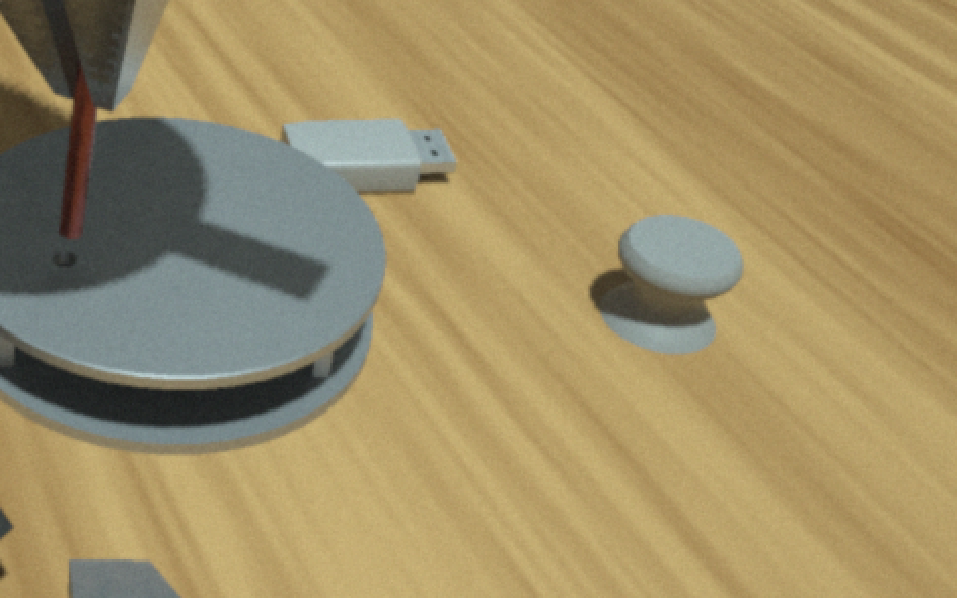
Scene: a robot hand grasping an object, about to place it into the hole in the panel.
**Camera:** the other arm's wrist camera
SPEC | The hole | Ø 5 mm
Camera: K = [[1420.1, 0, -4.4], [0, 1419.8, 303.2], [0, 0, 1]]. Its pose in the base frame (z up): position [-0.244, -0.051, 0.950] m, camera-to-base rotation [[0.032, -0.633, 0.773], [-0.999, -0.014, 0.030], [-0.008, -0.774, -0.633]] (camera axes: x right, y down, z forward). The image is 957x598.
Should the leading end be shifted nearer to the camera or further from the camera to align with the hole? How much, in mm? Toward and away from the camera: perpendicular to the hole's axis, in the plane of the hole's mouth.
further, 0.9 mm

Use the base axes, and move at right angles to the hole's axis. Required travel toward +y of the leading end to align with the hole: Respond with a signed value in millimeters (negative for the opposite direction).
+1.0

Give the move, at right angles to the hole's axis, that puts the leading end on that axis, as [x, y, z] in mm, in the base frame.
[1.0, 1.0, 0.0]

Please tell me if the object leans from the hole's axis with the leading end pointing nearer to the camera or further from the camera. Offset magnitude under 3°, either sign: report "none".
nearer

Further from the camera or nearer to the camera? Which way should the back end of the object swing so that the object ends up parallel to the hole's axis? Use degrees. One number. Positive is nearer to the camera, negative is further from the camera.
+9

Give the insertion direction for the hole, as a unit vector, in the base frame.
[0.00, 0.00, -1.00]

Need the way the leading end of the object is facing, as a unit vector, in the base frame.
[-0.16, 0.08, -0.98]

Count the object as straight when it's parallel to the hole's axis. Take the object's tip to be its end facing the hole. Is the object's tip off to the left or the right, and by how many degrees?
The left, 4°

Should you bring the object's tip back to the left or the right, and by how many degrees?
The right, 4°
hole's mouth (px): (64, 259)
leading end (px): (70, 233)
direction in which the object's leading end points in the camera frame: [-0.08, 0.86, 0.50]
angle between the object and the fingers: 20°
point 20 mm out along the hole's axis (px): (66, 172)

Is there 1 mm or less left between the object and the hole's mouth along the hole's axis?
no
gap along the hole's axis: 6.9 mm
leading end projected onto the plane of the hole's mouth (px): (69, 262)
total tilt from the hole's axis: 10°
